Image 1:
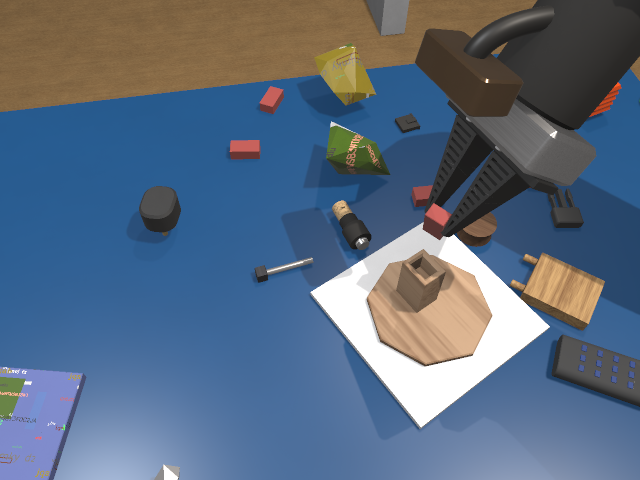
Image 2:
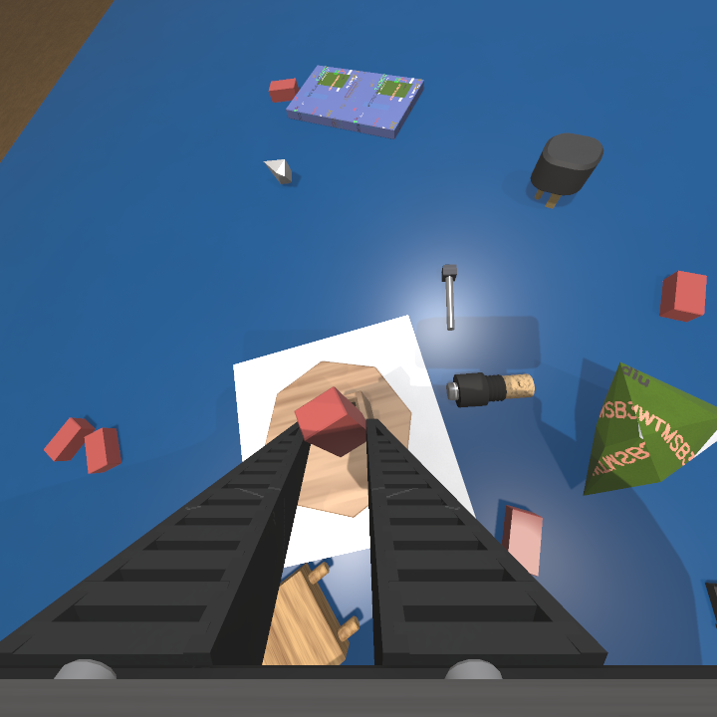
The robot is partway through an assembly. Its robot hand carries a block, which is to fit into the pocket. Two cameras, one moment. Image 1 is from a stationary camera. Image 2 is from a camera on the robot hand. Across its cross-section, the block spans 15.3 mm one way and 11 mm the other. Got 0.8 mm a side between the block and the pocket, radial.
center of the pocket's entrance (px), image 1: (424,266)
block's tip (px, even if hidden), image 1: (435,229)
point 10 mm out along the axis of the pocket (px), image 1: (426,259)
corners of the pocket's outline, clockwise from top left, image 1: (410,263), (423,255), (438,270), (425,278)
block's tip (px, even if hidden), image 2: (352,435)
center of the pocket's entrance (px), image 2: (341,417)
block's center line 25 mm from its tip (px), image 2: (324,416)
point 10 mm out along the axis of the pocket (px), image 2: (337,415)
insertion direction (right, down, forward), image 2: [0.15, 0.29, 0.94]
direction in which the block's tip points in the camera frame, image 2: [0.33, 0.47, 0.82]
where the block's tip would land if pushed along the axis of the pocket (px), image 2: (362,437)
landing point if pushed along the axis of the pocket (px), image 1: (428,251)
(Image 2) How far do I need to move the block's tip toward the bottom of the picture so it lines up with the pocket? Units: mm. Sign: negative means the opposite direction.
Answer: -10
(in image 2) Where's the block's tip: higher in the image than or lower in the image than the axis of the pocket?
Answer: lower
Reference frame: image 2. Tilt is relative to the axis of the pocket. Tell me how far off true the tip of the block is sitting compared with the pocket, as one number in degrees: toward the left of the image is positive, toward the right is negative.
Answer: -11°
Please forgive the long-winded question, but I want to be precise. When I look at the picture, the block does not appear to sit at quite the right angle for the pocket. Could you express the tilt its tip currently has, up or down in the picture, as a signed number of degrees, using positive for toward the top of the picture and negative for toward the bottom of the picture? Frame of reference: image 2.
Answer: -12°
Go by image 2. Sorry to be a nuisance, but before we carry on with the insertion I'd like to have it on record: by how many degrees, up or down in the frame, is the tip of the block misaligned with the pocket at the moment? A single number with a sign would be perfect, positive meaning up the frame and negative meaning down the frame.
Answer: -12°
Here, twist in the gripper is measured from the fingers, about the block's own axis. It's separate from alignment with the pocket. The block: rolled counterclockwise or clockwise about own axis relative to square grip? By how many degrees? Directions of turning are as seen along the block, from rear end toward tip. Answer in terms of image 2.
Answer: counterclockwise, 26°
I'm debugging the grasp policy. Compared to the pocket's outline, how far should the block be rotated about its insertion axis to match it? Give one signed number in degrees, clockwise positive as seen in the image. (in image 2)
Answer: 16°
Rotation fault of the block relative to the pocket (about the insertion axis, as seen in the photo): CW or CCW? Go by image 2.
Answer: CCW
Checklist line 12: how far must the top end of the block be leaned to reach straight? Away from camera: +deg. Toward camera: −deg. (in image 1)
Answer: 16°
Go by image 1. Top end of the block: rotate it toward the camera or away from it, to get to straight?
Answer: Away
